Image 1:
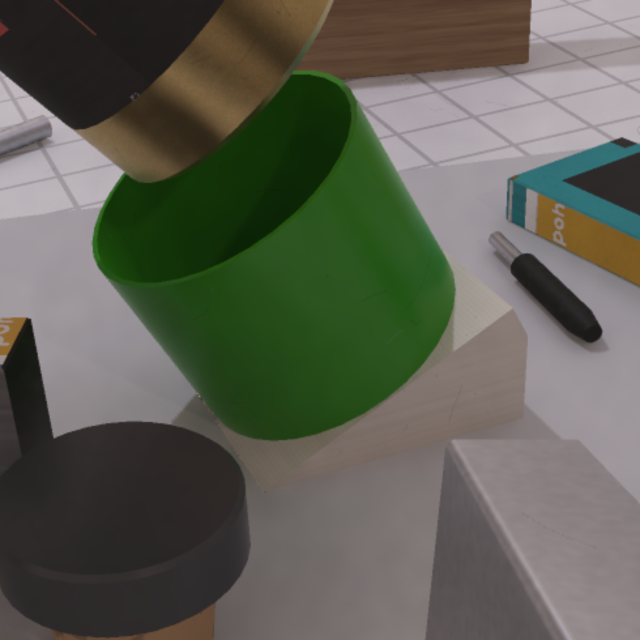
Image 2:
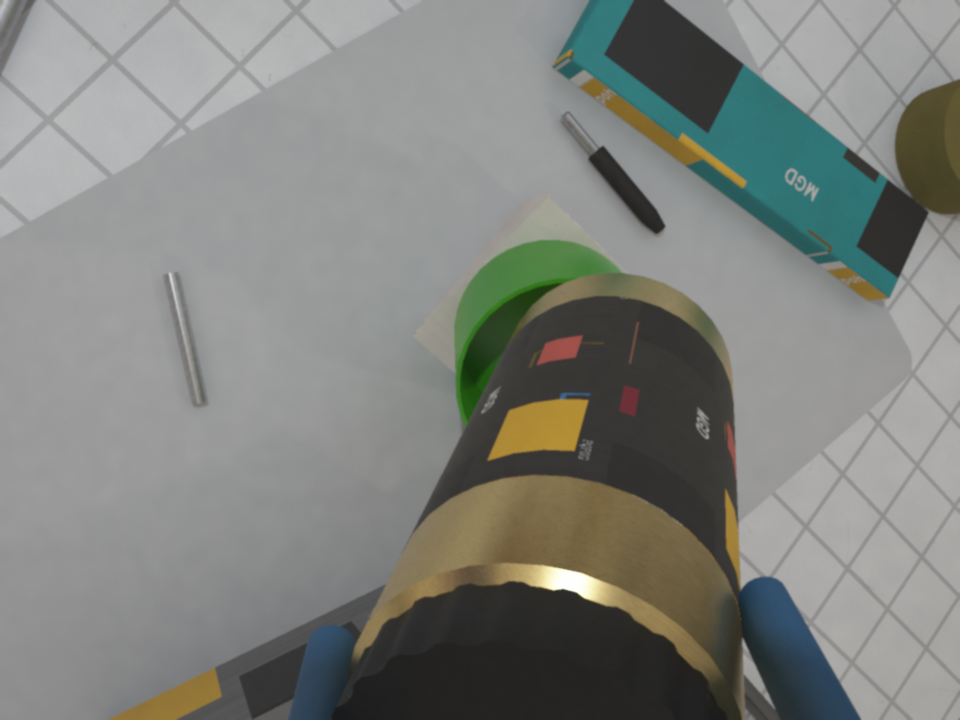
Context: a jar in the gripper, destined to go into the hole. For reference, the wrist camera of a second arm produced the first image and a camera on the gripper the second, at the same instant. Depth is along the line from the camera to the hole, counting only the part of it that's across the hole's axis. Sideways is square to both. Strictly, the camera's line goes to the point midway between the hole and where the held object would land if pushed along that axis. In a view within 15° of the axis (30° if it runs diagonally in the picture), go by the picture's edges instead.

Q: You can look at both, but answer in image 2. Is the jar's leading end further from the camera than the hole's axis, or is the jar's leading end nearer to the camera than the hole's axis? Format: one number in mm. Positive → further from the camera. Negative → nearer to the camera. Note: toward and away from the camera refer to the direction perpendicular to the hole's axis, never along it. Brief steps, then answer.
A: Image 2: leading end at (616, 376), hole at (565, 384)
Image 1: leading end at (233, 65), hole at (218, 175)
Let g be the gap along the axis, d the offset away from image 2's camera, and s the offset to the right in image 2
s ≈ 14.0 mm
In image 2 it looks 2.2 mm out along the axis: 0.38 g + 0.92 d - 0.06 s = 2.2
In image 1 it looks 16.1 mm out along the axis: 0.88 g - 0.46 d - 0.16 s = 16.1
Solving: g = 18.6 mm, d = -4.4 mm
Final answer: -4.4

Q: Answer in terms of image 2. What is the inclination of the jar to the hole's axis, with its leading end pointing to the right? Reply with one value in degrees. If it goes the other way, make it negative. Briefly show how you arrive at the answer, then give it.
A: Leading end at (616, 376)
50 mm back along its center line: (595, 471)
If it were straight, that would be at (655, 457)
The difference has a component of 61.6 px to the left
At about 4.58 px/mm, that's 61.6 / 4.58 = 13.4 mm
Its rear end leans asin(13.4 / 50) = 16° that way, so its leading end points to the right
Final answer: 16
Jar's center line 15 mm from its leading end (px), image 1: (179, 16)
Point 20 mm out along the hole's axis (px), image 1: (169, 102)
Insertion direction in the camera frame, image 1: [0.54, 0.60, 0.59]
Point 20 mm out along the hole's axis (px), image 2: (574, 411)
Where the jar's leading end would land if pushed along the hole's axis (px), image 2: (605, 353)
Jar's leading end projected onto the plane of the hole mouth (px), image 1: (277, 134)
